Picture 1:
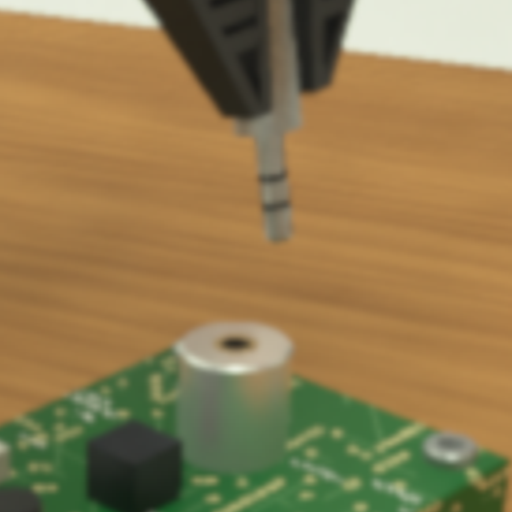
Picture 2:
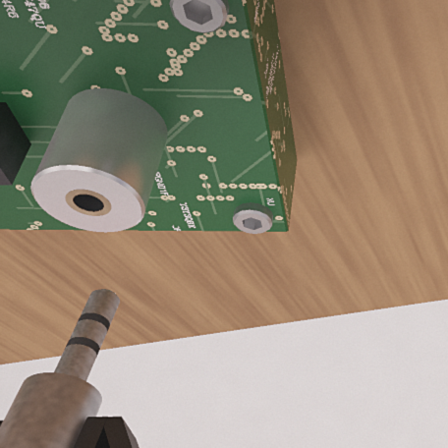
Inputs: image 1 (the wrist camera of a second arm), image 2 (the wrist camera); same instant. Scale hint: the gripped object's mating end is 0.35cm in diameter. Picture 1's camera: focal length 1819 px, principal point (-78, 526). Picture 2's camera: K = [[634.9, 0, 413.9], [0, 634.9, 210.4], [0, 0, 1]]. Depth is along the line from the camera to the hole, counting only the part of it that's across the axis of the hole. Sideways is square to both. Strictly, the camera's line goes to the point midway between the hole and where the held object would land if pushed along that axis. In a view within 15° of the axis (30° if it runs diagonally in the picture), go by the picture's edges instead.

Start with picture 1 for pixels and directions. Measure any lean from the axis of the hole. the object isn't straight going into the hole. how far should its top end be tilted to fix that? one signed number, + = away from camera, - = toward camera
-6°
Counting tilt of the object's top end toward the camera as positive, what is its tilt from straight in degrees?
-6°
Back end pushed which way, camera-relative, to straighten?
Toward the camera.
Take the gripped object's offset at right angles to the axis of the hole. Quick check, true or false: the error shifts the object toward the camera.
False
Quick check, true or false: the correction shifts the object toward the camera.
True
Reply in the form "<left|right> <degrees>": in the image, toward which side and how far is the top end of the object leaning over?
left 8
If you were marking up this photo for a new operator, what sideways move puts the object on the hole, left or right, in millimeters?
Left, 4.9 mm
